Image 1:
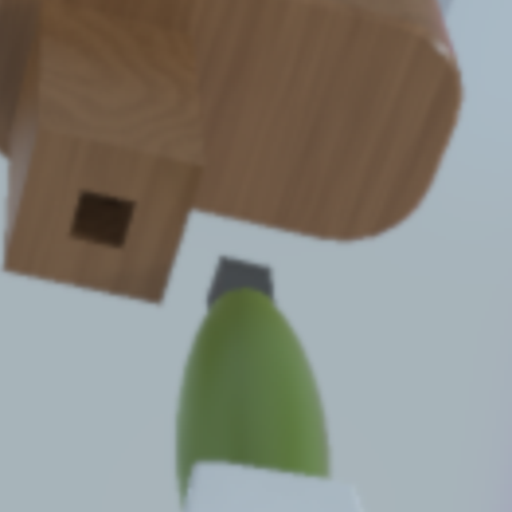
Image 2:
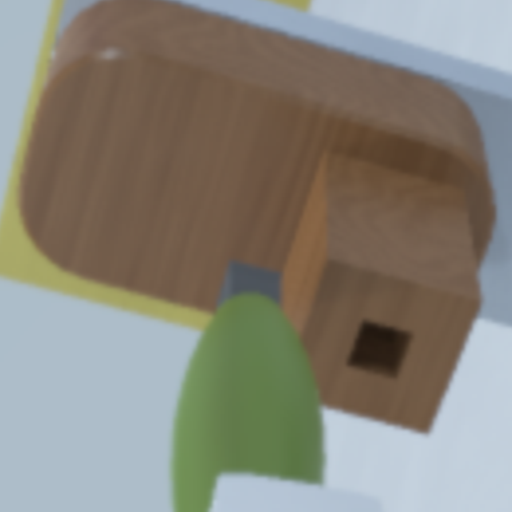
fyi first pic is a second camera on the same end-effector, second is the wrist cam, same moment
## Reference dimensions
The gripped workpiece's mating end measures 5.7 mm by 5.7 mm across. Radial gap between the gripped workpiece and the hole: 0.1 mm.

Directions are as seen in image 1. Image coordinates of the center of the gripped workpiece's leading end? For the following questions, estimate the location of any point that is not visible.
(238, 282)
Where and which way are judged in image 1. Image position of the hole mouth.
(102, 219)
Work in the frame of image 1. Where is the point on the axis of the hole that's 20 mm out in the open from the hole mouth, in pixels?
(103, 328)
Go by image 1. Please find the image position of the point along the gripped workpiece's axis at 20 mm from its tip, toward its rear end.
(246, 383)
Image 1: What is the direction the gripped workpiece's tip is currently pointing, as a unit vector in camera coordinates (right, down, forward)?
[-0.05, -0.61, 0.79]
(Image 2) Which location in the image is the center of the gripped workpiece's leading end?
(248, 287)
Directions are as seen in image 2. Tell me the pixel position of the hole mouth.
(379, 349)
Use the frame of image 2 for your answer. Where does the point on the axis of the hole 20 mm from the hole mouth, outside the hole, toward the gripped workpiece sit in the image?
(386, 443)
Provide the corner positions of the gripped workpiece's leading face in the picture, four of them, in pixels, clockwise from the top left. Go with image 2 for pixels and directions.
(230, 258), (281, 271), (266, 316), (216, 303)
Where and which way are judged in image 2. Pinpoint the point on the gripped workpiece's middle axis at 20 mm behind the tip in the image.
(248, 388)
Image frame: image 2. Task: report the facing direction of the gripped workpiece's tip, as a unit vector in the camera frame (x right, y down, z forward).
[-0.01, -0.61, 0.79]
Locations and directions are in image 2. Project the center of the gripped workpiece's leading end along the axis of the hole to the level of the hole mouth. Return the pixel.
(248, 284)
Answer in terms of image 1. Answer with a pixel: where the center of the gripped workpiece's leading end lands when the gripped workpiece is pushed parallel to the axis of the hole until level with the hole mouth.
(237, 278)
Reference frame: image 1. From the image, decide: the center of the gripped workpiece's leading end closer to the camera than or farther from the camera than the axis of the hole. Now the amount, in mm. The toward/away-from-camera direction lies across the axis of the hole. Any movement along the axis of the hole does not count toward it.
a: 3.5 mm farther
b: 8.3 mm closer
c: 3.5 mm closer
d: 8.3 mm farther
d
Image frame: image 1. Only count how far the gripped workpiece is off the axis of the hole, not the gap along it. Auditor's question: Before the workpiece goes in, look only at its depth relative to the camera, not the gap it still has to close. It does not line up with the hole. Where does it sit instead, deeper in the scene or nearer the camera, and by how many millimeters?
Deeper in the scene, 8.3 mm
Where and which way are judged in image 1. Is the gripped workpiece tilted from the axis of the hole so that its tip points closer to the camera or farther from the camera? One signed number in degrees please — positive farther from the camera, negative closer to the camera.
+3
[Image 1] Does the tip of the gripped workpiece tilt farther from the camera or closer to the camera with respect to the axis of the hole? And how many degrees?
3 degrees farther
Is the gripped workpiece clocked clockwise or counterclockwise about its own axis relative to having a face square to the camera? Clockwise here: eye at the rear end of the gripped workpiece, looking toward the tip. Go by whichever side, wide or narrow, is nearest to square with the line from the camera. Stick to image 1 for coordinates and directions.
clockwise
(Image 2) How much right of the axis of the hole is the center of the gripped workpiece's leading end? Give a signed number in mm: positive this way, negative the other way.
-14.2
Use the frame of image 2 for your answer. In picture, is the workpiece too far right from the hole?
No
